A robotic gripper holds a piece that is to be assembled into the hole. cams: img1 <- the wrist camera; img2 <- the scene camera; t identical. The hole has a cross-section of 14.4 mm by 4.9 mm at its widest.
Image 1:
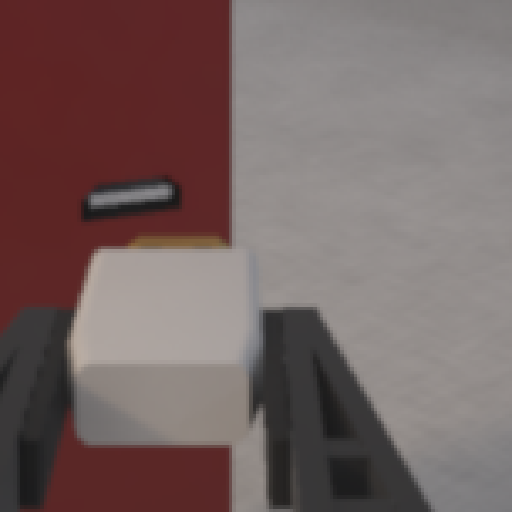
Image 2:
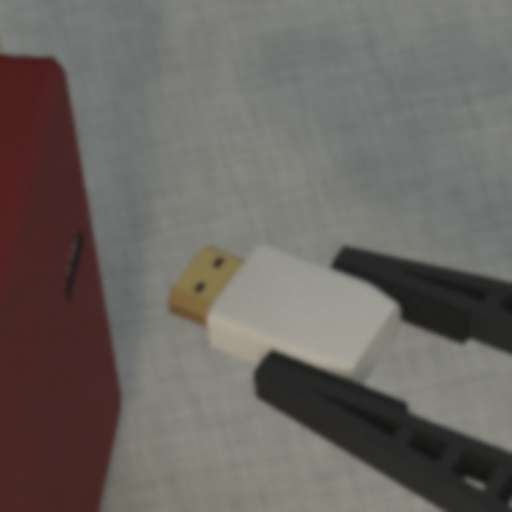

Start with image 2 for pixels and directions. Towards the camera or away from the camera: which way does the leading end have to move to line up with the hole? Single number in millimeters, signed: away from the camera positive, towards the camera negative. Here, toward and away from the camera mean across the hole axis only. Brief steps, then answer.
Image 2: leading end at (188, 275), hole at (74, 264)
Image 1: leading end at (178, 255), hole at (132, 198)
Let g be the gap along the axis, d the offset away from image 2's camera, and s the offset downward in image 2
s ≈ 0.7 mm
In image 2 it looks 19.0 mm out along the axis: 0.98 g + 0.21 d = 19.0
In image 1 it looks 8.8 mm out along the axis: 0.42 g + 0.91 d - 0.01 s = 8.8
Solving: g = 19.2 mm, d = 0.8 mm
=> -0.8
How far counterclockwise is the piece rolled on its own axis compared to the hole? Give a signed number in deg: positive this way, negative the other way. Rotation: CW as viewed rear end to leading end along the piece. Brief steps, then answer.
Across its leading end, its midline runs from (166, 303) to (209, 247)
Matched to the hole, that would run from (166, 303) to (209, 247)
So it's rolled about 0°
=> 0
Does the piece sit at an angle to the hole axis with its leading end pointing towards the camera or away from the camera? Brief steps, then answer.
If it were straight, the piece would be seen about 80° from end-on
It's seen about 67° from end-on
Its rear end leans 80 - 67 = 13° towards the camera, so its leading end points away from the camera
=> Away
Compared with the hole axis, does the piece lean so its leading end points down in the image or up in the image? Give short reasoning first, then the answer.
Leading end at (188, 275)
30 mm back along its center line: (344, 336)
If it were straight, that would be at (365, 286)
The difference has a component of 51.0 px down in the image
At about 6.01 px/mm, that's 51.0 / 6.01 = 8.5 mm
Its rear end leans asin(8.5 / 30) = 16° that way, so its leading end points up in the image
=> Up
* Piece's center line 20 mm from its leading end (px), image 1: (170, 328)
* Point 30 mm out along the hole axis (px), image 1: (209, 280)
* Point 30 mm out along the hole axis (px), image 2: (251, 275)
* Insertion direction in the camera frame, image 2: [-1.00, -0.06, 0.06]
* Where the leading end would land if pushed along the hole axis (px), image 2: (75, 268)
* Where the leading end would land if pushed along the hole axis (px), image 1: (132, 205)
